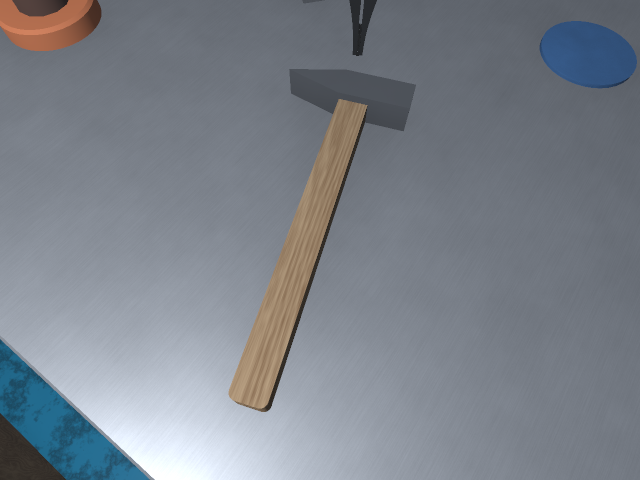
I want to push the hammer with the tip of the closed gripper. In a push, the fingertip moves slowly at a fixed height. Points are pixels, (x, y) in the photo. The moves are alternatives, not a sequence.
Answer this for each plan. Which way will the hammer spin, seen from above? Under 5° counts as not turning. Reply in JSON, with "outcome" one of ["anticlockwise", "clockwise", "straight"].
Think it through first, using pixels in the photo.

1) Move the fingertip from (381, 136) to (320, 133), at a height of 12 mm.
Center of mass: (354, 113)
Looking along the push, its line passes 22 mm left of the center of mass.
Pushing on the left turns it clockwise.
Answer: {"outcome": "clockwise"}

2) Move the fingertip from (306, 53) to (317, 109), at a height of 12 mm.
Center of mass: (354, 113)
Looking along the push, its line passes 30 mm right of the center of mass.
Pushing on the right turns it counterclockwise.
Answer: {"outcome": "anticlockwise"}

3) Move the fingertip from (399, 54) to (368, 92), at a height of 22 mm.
Center of mass: (354, 113)
Looking along the push, its line passes 1 mm left of the center of mass.
That leaves almost no lever to turn it.
Answer: {"outcome": "straight"}
